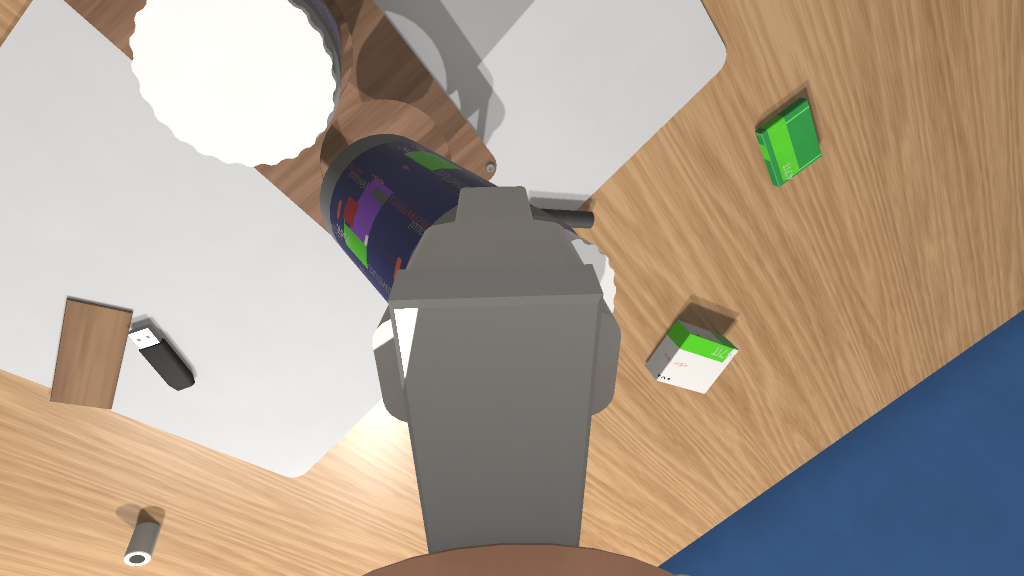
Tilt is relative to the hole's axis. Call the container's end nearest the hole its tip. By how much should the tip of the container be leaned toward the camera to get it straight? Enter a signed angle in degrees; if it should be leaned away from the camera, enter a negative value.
-2°
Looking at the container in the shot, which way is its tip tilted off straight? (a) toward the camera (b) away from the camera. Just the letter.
a
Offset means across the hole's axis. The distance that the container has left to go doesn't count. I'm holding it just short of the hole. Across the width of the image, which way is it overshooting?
To the left.
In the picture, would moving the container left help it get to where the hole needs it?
No
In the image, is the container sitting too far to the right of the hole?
No
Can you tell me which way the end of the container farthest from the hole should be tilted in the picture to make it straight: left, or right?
Left
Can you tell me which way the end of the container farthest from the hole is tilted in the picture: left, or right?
Right
